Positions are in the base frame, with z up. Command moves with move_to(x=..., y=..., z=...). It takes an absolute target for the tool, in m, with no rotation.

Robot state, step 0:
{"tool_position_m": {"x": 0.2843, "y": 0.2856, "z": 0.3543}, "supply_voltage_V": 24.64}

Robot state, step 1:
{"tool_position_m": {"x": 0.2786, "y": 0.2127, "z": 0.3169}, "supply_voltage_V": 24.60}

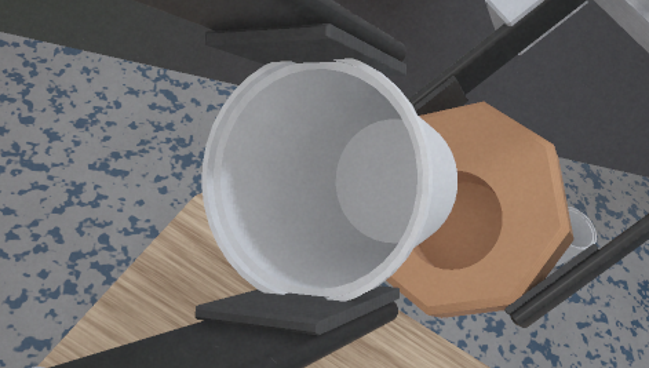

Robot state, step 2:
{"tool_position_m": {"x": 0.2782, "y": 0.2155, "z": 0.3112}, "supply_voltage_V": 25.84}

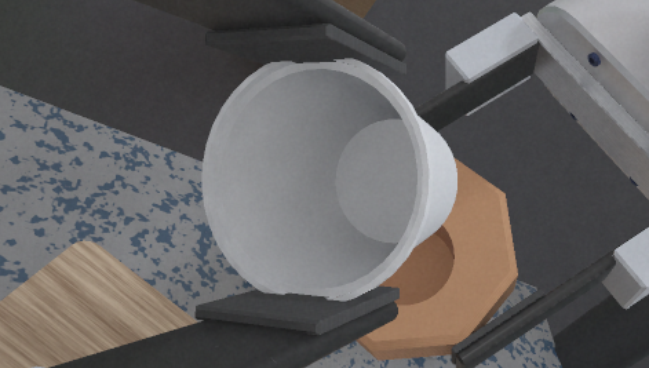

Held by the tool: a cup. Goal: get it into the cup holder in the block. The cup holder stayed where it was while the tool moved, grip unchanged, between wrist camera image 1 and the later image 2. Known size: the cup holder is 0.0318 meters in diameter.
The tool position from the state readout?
{"x": 0.2782, "y": 0.2155, "z": 0.3112}

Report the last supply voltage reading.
25.84 V

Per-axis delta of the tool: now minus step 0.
{"x": -0.0061, "y": -0.0701, "z": -0.0431}

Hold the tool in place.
move_to(x=0.2782, y=0.2155, z=0.3112)
